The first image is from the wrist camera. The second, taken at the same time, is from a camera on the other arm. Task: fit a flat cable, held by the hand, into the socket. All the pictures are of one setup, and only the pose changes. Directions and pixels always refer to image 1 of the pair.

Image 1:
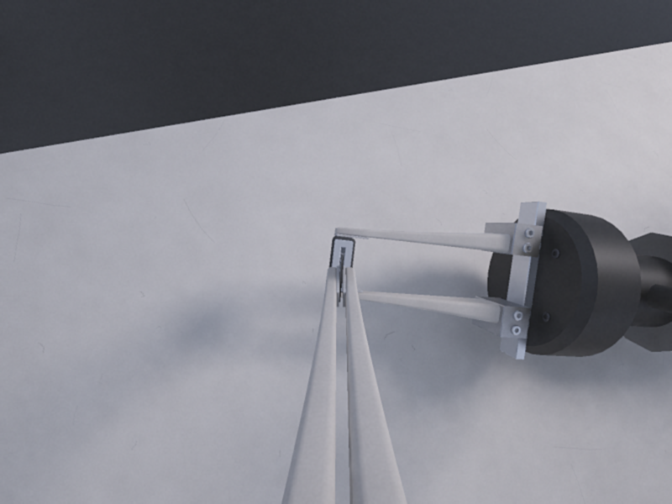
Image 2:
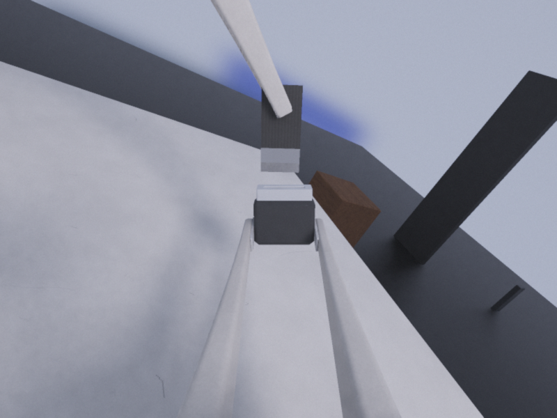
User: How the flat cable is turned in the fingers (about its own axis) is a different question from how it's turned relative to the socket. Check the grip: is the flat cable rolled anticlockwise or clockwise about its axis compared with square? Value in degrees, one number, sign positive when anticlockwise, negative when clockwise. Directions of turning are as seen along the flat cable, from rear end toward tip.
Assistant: -5
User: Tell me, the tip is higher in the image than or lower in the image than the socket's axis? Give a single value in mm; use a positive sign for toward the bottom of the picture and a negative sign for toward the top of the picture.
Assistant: 1.9
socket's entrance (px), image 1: [341, 265]

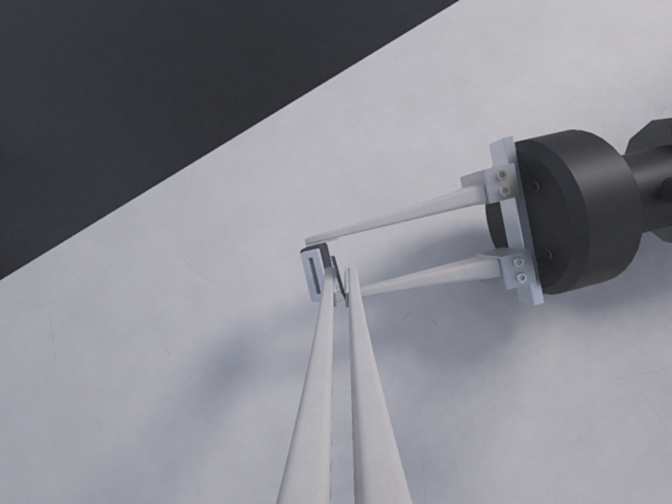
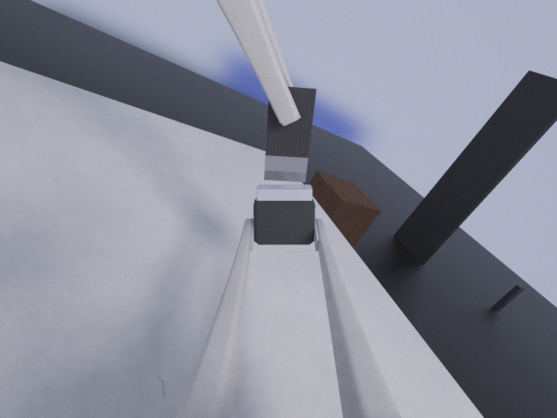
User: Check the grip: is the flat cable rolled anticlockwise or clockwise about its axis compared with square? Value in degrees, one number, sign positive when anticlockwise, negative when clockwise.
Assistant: 16
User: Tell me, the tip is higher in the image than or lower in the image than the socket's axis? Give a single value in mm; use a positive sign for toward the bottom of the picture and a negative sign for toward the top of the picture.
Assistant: -2.5
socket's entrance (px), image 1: [314, 276]

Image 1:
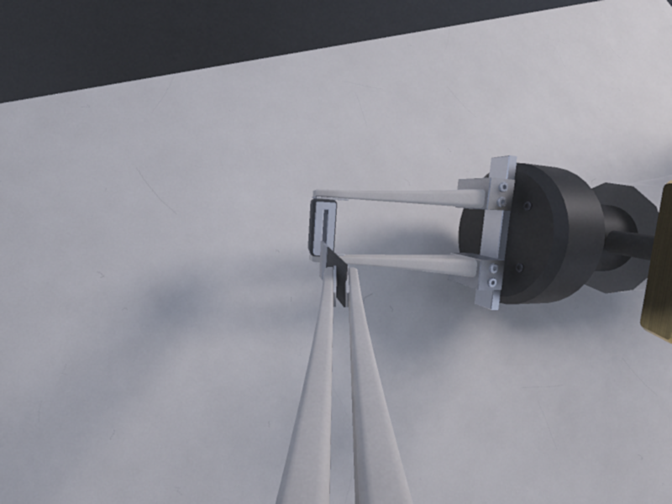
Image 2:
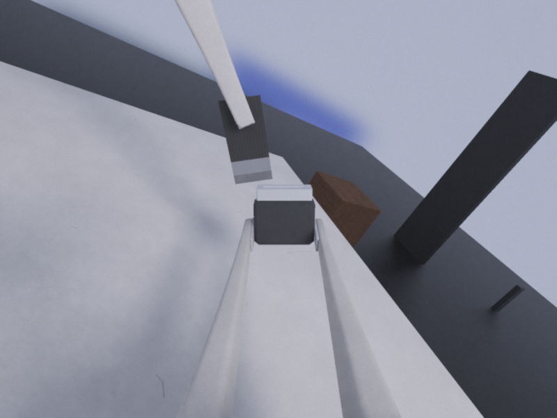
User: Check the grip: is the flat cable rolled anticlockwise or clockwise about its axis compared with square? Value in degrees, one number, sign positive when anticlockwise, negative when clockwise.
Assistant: -2
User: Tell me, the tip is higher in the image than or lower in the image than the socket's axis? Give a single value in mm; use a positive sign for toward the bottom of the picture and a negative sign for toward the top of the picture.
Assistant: 13.1
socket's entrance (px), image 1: [325, 229]
